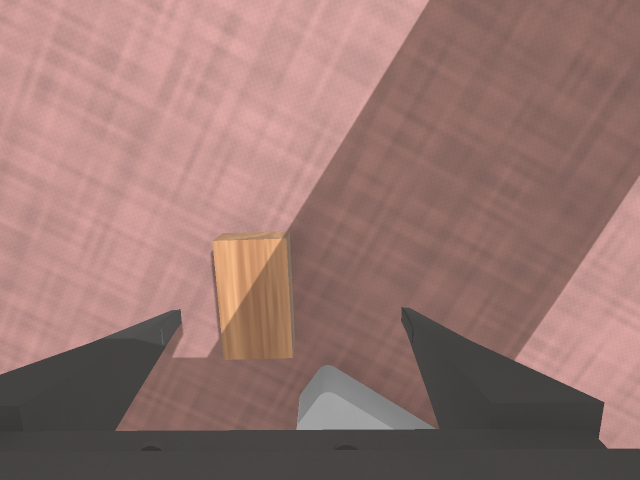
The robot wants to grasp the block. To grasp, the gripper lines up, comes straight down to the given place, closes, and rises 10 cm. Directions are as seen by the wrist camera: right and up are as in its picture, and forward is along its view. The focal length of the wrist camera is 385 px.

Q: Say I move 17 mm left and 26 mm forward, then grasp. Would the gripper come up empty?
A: No.

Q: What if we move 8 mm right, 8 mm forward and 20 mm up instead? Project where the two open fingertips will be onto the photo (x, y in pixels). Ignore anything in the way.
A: (208, 264) and (417, 262)

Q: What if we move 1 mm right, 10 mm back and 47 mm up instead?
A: (173, 193) and (408, 190)

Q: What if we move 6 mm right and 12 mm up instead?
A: (197, 286) and (417, 284)

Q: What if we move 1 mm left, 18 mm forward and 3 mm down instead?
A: (193, 315) and (390, 314)
